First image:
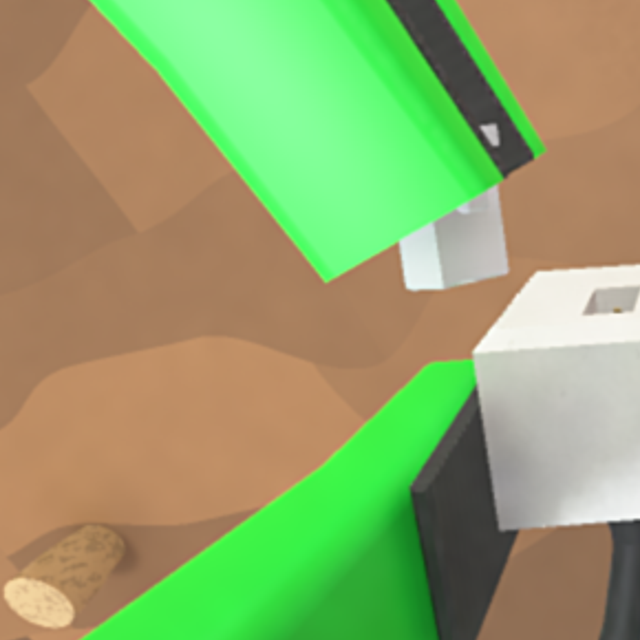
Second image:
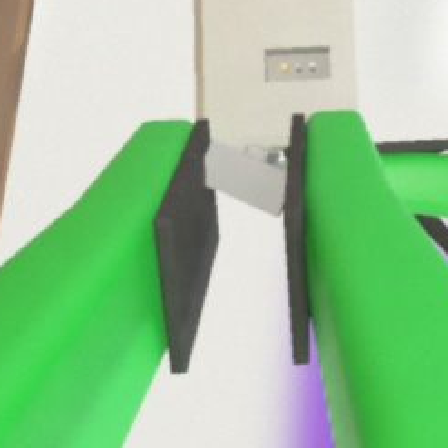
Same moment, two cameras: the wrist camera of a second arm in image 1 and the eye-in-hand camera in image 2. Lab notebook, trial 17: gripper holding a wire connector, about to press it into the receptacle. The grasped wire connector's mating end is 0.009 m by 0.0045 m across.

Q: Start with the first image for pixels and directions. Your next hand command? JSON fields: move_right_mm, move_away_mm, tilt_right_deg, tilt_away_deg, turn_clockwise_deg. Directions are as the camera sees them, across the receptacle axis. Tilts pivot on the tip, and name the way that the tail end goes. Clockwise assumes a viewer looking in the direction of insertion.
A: {"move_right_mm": 13.9, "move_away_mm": -7.4, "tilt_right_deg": 0, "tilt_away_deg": -7, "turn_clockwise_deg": -27}
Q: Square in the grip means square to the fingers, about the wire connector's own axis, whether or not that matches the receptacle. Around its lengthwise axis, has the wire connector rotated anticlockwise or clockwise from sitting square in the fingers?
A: Clockwise
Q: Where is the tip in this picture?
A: (459, 281)
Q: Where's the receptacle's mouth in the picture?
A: (613, 299)
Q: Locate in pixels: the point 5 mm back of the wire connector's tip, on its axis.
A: (452, 231)
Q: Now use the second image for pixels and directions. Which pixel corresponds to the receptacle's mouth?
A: (297, 63)
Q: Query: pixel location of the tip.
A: (271, 175)
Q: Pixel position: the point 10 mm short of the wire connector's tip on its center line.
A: (254, 177)
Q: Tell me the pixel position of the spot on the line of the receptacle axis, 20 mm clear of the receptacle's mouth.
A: (289, 36)
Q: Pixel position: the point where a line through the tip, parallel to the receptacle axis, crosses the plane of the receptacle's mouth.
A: (272, 175)
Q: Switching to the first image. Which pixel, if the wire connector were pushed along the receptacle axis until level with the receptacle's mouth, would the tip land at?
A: (462, 298)
